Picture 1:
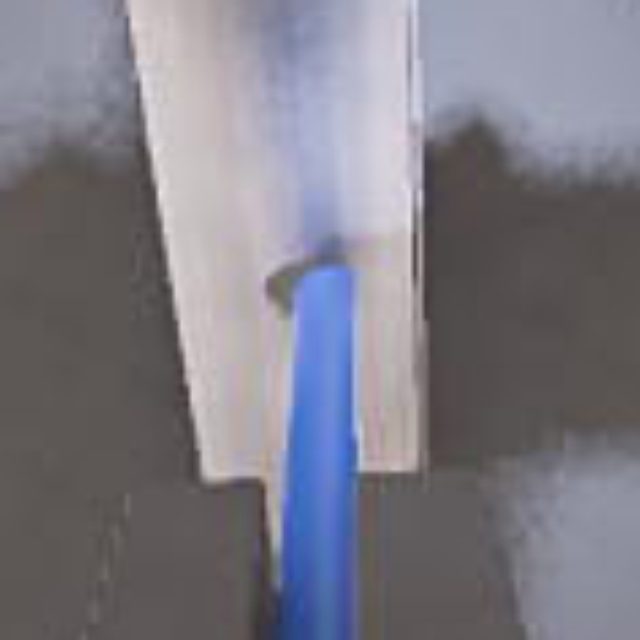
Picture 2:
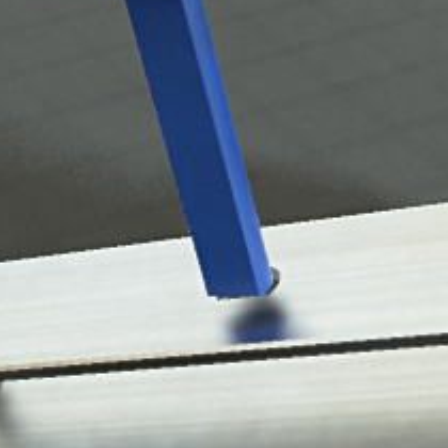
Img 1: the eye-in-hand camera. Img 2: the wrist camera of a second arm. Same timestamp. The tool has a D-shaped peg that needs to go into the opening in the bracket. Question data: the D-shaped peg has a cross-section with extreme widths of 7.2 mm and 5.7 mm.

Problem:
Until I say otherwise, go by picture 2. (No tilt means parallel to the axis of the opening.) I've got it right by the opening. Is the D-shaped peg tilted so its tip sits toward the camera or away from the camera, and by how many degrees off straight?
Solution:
Tip away from the camera, 2°
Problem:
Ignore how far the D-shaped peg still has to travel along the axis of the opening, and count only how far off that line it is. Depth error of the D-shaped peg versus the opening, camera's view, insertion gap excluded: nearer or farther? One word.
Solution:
nearer
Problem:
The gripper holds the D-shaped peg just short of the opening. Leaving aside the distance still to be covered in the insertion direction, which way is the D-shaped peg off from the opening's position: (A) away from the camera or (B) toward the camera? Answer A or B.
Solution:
B
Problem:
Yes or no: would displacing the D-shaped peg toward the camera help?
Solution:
No
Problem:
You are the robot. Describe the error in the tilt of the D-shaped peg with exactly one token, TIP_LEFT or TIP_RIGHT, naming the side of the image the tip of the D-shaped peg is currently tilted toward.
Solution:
TIP_LEFT
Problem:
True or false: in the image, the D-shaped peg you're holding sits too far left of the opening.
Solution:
True
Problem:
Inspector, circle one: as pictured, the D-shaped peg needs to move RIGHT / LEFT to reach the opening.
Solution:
Right
